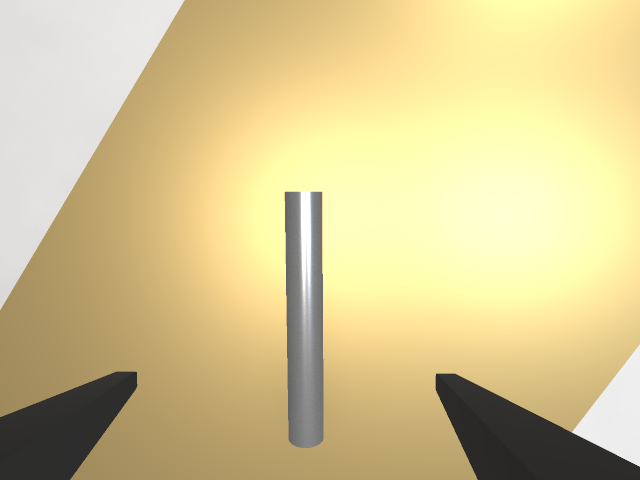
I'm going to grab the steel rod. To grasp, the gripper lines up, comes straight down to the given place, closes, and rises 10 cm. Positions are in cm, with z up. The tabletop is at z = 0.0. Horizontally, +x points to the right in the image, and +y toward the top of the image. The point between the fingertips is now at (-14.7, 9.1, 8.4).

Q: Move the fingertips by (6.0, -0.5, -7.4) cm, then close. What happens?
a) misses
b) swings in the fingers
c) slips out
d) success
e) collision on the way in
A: e

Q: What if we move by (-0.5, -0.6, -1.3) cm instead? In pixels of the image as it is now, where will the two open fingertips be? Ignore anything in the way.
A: (139, 379) and (412, 380)

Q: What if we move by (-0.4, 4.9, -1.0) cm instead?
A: (131, 232) and (421, 234)

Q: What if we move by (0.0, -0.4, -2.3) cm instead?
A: (162, 362) and (418, 364)
